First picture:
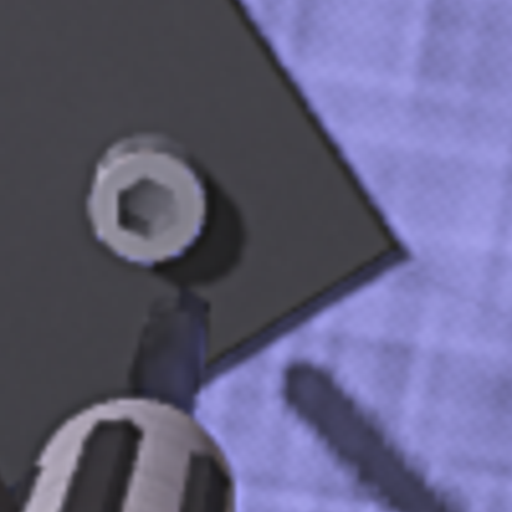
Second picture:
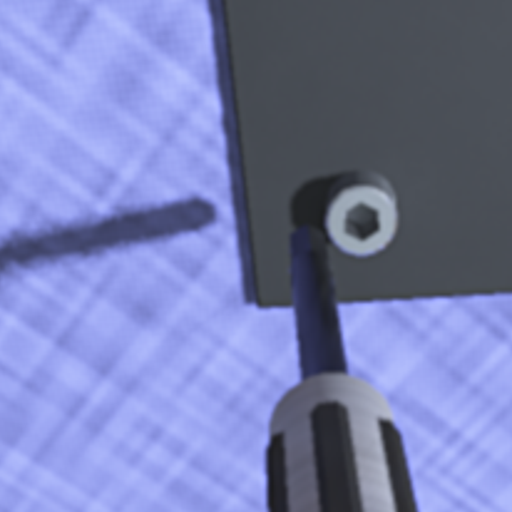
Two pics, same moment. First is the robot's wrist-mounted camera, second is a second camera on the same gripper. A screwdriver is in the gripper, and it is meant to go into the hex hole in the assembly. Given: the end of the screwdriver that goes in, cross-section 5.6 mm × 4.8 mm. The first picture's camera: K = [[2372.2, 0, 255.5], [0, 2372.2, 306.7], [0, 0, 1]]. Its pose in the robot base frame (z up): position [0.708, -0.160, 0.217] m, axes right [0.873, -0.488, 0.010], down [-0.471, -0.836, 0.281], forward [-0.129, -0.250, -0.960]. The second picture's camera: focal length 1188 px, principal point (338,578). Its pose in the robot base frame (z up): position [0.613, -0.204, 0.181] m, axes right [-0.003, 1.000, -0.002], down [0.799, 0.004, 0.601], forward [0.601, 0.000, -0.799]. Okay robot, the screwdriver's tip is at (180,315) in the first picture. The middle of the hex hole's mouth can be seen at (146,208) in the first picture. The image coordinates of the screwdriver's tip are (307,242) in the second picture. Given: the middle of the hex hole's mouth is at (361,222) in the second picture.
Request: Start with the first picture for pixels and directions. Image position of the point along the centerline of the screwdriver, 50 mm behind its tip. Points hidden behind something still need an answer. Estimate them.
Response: (137,486)
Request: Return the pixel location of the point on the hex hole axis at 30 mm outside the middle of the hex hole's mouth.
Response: (133,302)
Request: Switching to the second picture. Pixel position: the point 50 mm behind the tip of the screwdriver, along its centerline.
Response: (330,418)
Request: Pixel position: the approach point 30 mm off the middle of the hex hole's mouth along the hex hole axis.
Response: (364,307)
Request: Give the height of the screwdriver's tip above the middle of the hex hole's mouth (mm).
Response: 10 mm
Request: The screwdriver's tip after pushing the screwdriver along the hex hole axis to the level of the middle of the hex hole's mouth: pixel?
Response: (308,217)
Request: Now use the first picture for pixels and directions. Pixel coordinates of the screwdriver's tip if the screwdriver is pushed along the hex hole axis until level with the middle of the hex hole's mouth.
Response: (183,284)
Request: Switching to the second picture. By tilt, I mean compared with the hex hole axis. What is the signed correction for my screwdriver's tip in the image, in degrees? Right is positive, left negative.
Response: 4°
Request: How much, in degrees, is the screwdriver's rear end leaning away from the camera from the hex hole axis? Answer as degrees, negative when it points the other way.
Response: 0
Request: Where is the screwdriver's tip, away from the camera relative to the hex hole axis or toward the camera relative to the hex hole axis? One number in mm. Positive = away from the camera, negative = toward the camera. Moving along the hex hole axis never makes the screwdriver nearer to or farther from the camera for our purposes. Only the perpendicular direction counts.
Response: -1
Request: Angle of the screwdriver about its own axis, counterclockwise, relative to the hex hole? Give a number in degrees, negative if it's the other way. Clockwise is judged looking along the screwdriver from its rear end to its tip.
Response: -5
